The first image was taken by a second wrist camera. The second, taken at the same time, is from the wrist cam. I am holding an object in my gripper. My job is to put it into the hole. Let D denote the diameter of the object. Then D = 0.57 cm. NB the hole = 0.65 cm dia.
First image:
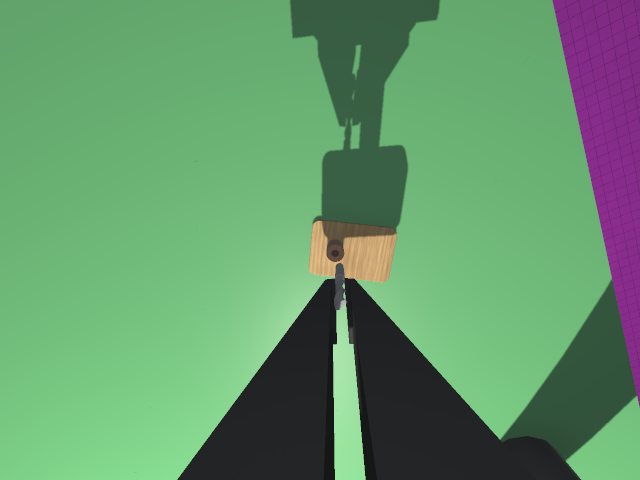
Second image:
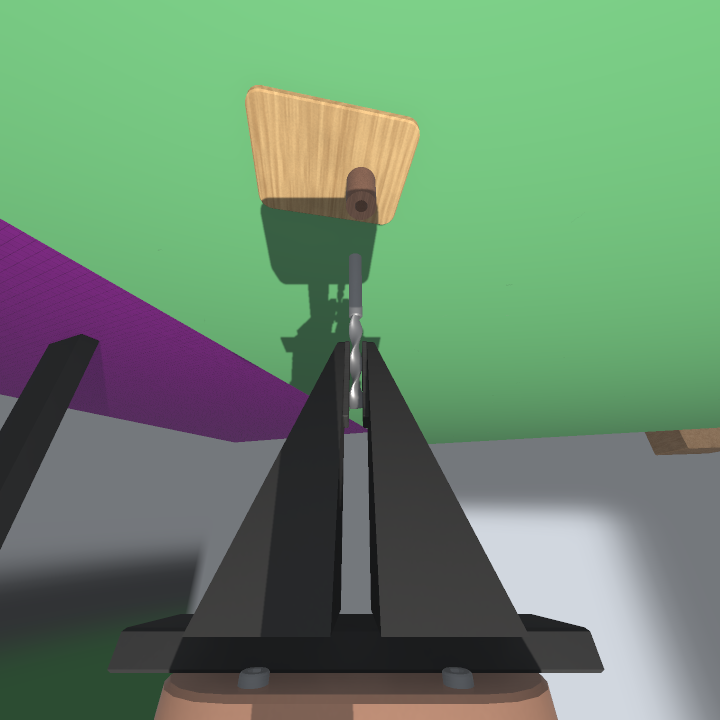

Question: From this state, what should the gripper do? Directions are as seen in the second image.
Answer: Tilt the object's rear end 8 degrees nearer to the camera, pivoting on its leading end. Shift the object 3.1 mm to the right. Then push it straight in.
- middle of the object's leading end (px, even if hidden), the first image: [339, 266]
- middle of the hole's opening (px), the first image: [335, 253]
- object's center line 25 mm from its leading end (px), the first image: [339, 276]
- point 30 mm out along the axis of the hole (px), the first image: [335, 265]
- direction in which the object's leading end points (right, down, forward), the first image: [0.08, -0.11, 0.99]
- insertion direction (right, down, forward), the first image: [0.07, -0.24, 0.97]
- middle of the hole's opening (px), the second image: [361, 206]
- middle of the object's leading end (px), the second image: [355, 256]
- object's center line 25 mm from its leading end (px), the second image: [355, 305]
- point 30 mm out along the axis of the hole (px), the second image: [361, 248]
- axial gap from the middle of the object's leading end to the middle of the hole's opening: 34.4 mm
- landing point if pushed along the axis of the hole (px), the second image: [355, 207]
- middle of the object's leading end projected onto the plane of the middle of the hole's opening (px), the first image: [338, 252]
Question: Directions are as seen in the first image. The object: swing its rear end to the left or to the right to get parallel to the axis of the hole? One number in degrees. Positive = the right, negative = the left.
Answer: 1
